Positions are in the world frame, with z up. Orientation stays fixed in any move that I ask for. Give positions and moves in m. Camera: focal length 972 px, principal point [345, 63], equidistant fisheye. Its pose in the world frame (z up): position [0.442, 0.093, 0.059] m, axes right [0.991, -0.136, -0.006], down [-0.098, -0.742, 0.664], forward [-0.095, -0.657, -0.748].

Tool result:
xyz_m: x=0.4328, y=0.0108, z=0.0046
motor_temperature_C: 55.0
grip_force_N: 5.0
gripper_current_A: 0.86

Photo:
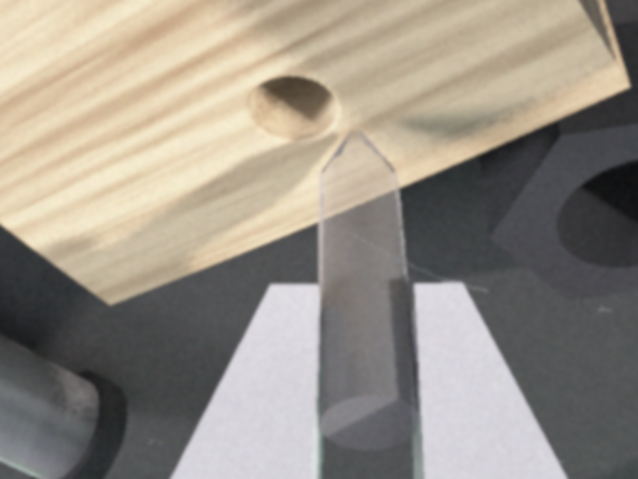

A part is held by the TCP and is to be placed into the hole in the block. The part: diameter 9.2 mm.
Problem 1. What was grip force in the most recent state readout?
5.0 N

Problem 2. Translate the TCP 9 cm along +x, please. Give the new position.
x=0.5228, y=0.0108, z=0.0046

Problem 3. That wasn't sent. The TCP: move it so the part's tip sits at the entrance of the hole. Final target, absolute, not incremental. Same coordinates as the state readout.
x=0.4252, y=0.0131, z=0.0014
